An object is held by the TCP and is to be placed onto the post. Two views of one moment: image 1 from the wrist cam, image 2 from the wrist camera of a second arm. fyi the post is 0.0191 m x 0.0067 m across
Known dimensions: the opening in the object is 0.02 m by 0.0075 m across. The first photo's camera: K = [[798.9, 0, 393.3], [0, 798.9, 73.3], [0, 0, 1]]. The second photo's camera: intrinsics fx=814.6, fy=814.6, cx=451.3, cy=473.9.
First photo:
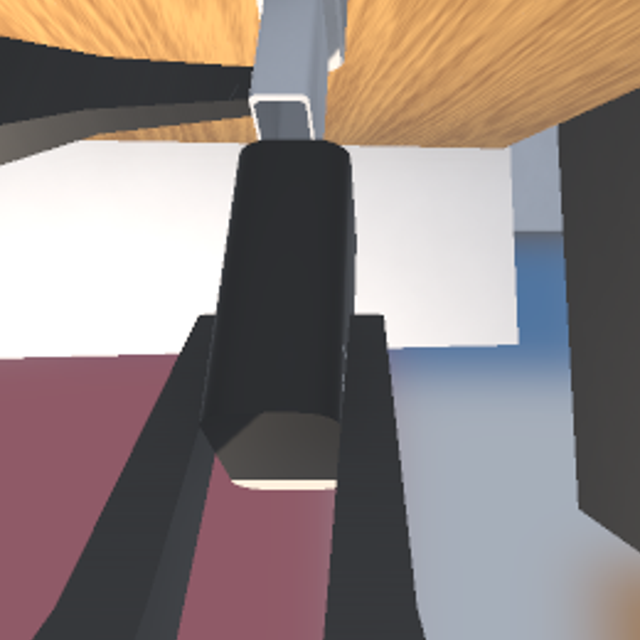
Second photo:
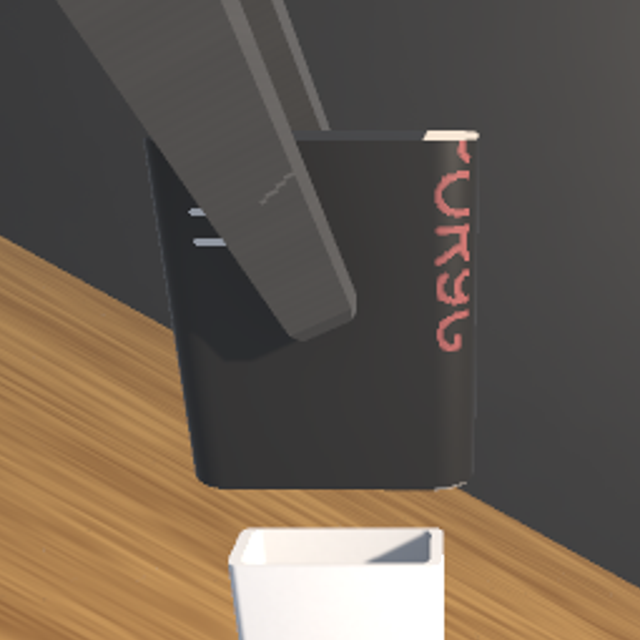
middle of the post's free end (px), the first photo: (287, 145)
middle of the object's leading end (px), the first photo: (302, 200)
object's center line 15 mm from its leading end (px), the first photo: (291, 327)
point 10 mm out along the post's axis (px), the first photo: (279, 218)
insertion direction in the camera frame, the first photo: [0.00, -0.76, 0.65]
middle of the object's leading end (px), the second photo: (339, 461)
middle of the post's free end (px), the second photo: (338, 546)
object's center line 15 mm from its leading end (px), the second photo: (328, 295)
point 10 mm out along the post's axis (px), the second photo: (331, 446)
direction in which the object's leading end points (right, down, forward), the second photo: [0.00, 0.90, 0.44]
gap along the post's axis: 0.008 m
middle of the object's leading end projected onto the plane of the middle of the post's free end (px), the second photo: (344, 533)
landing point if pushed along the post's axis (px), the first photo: (306, 146)
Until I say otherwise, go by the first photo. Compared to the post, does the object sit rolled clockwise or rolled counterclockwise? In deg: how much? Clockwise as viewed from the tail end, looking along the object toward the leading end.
0 degrees
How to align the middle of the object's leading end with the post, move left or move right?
left
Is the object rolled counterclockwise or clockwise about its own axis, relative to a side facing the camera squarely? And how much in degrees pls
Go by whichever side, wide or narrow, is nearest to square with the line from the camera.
7 degrees counterclockwise
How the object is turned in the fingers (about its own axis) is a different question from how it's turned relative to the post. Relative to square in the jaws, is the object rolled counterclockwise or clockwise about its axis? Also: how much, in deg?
0 degrees
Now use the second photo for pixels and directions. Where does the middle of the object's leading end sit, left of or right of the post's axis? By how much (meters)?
0.001 m right
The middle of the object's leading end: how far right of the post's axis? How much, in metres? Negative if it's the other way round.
0.001
